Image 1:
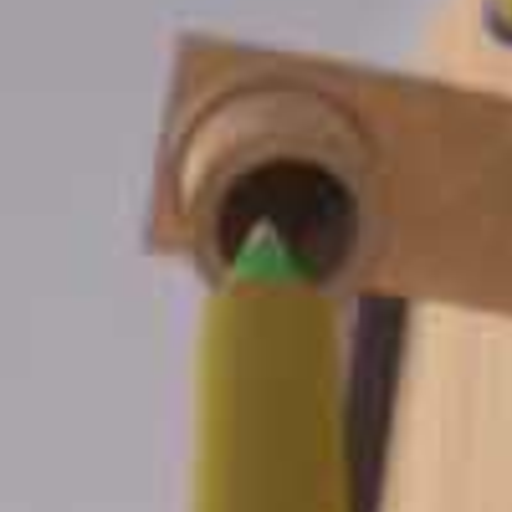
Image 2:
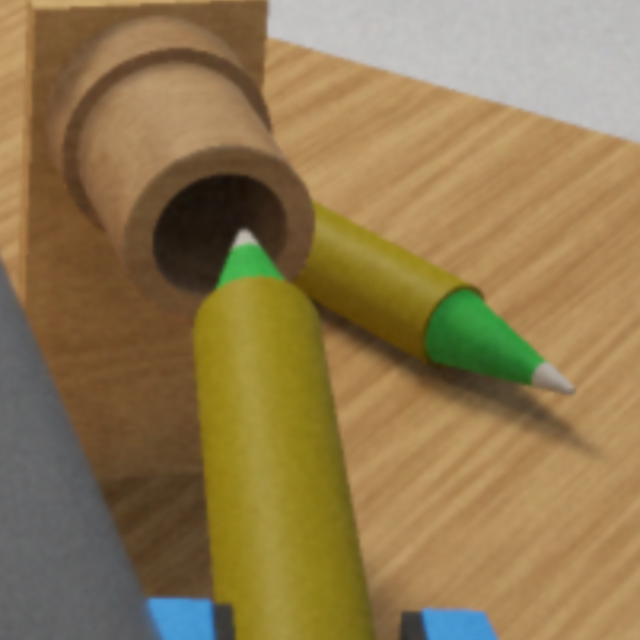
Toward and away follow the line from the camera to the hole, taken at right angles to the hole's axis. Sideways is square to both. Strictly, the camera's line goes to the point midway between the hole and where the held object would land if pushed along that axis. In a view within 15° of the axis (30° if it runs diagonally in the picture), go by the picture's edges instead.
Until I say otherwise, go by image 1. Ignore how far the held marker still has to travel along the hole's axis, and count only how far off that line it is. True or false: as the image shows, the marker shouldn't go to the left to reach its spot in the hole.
True
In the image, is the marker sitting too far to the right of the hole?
No
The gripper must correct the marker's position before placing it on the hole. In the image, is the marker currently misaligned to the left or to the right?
To the left
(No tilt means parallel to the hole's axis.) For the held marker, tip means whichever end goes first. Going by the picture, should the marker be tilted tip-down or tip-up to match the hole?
tip-down
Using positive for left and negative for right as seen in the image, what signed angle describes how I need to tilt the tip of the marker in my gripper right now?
2°
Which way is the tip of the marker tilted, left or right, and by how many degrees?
Right, 2 degrees
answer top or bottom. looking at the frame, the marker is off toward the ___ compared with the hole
top
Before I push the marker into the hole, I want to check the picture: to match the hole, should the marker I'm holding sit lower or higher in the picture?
lower
